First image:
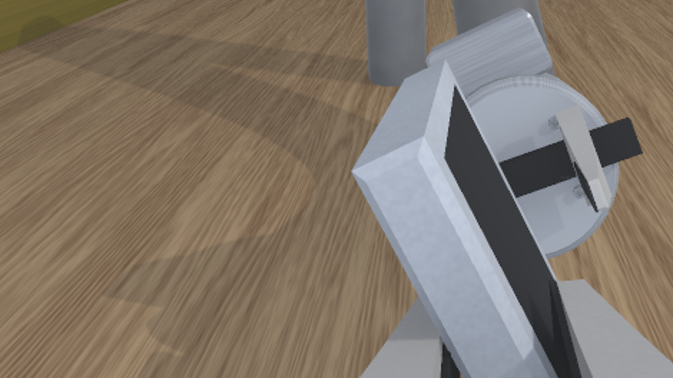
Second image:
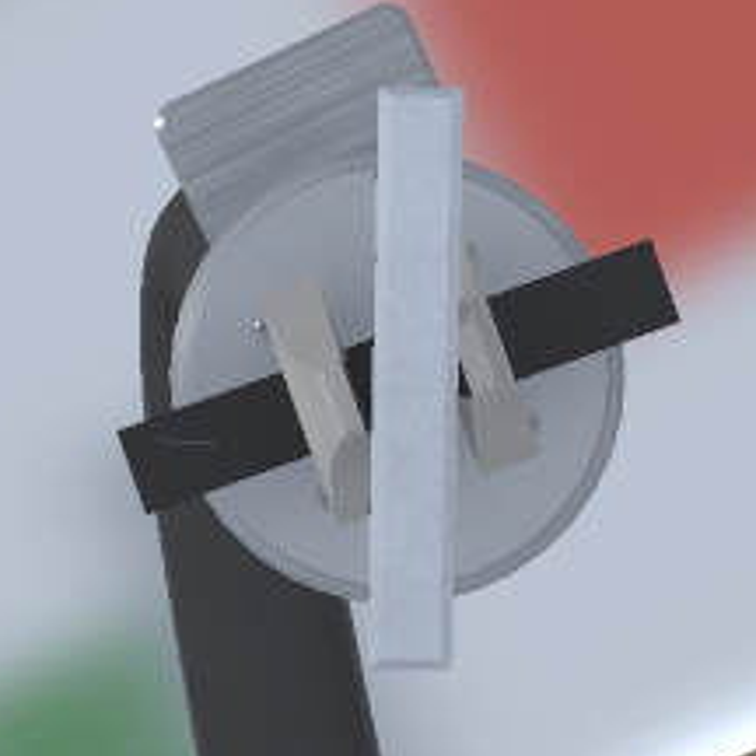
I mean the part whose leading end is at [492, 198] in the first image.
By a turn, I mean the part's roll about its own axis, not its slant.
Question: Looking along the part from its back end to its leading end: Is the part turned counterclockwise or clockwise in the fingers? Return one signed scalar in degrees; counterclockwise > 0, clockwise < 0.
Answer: 21
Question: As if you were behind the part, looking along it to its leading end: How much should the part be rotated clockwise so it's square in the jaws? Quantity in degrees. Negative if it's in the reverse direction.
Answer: 21
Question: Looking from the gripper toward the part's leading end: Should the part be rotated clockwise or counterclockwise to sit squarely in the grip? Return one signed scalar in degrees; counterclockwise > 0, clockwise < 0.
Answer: -21
